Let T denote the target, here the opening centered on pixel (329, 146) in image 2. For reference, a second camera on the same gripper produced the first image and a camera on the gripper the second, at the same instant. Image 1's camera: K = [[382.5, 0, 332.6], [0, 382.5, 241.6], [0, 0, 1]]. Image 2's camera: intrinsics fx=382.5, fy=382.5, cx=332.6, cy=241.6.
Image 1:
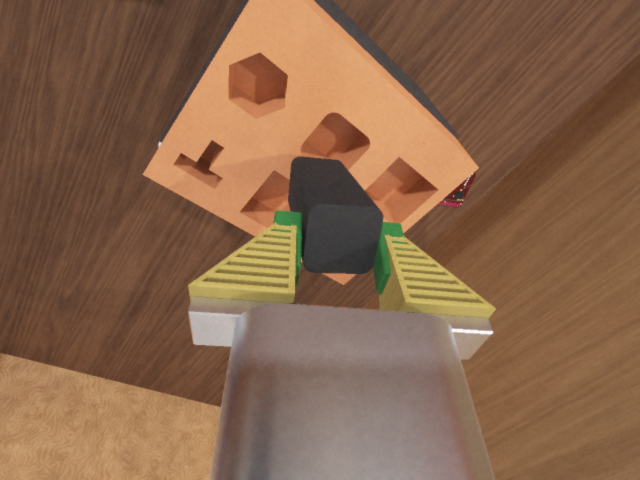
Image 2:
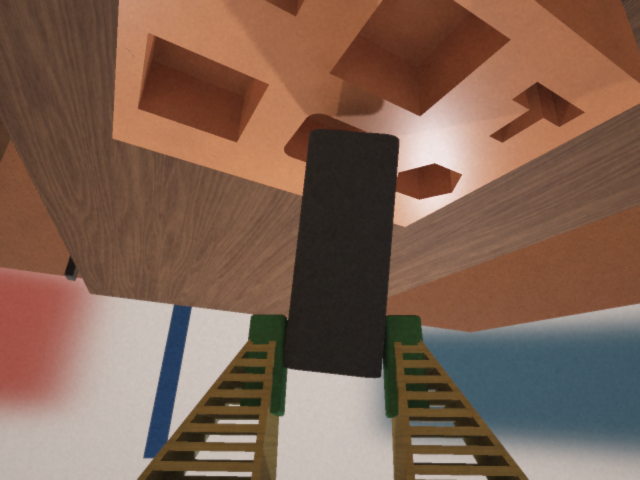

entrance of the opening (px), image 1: x=335, y=146
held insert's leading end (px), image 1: x=315, y=184
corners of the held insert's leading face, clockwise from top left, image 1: x=291, y=155, x=345, y=160, x=337, y=210, x=287, y=207
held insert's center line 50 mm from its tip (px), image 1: x=333, y=221
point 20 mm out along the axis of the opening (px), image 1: x=339, y=164
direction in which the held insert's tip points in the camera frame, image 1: [-0.19, -0.44, 0.88]
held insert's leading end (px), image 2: x=353, y=149
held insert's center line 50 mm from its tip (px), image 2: x=339, y=303
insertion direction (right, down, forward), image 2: [0.04, -0.93, 0.38]
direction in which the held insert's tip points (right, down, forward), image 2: [0.10, -0.98, 0.14]
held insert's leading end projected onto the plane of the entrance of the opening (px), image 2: x=354, y=118
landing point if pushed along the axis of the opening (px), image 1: x=314, y=172
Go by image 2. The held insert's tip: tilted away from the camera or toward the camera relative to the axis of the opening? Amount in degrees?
toward, 14°
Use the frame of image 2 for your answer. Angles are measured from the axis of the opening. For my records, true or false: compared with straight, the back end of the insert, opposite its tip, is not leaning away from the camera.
False
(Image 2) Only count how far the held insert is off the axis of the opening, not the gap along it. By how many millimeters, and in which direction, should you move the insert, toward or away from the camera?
16 mm away from the camera
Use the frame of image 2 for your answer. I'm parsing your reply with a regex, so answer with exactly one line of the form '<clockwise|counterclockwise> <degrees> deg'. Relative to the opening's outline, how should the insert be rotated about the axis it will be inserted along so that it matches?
clockwise 31 deg
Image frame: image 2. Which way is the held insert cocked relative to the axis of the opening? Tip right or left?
right
